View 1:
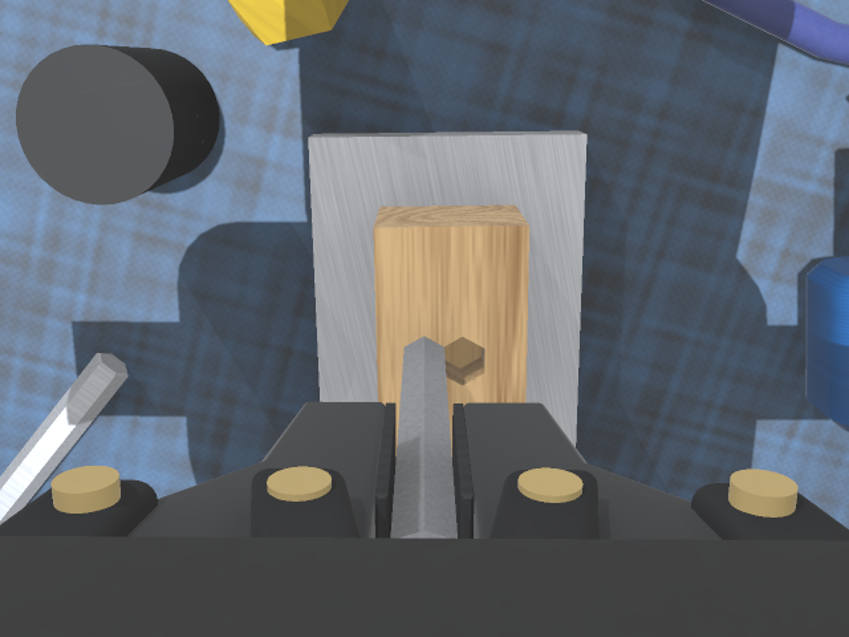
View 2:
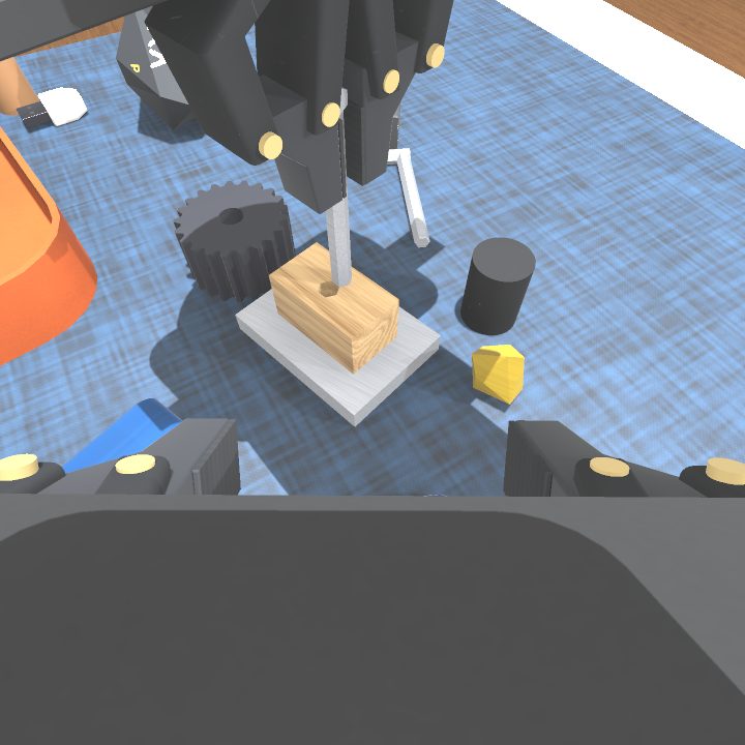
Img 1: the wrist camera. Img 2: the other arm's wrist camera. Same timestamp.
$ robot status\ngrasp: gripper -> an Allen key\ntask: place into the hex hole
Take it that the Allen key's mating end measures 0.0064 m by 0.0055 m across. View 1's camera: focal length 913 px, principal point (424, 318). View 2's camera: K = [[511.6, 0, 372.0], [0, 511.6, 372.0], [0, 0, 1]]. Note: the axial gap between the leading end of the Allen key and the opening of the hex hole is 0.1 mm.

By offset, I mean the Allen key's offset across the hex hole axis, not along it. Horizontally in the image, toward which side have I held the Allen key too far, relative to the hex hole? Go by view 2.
The right.

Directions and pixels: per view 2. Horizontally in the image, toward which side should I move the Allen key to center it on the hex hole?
The left.

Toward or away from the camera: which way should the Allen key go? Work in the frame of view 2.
Toward the camera

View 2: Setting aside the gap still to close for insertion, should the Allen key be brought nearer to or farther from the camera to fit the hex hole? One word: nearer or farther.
nearer
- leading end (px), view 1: (424, 357)
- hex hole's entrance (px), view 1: (462, 361)
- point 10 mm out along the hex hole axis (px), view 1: (465, 385)
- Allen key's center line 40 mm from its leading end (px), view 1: (424, 485)
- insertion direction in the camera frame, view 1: [0.00, -0.27, 0.96]
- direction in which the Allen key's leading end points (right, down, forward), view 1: [0.00, -0.27, 0.96]
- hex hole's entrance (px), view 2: (328, 289)
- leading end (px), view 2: (342, 280)
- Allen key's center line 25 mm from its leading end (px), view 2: (337, 216)
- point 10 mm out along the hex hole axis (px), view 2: (325, 265)
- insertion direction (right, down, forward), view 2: [0.00, 0.55, 0.84]
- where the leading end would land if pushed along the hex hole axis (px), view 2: (342, 280)
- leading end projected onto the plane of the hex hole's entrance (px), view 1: (424, 356)
